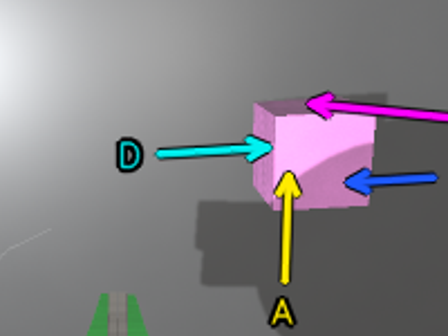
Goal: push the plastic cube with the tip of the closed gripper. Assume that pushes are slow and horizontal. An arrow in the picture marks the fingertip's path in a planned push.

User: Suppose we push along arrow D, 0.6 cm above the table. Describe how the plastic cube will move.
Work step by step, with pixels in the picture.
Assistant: The push goes from (159, 153) to (267, 147).
In the picture, it goes mostly right.
The center of mass is at (308, 151). Projected to the push's height, it's at (299, 144).
The push's line passes through the center of mass.
Pushing right, through the center of mass, slides it with almost no turn.
Answer: It slides along with almost no turn.
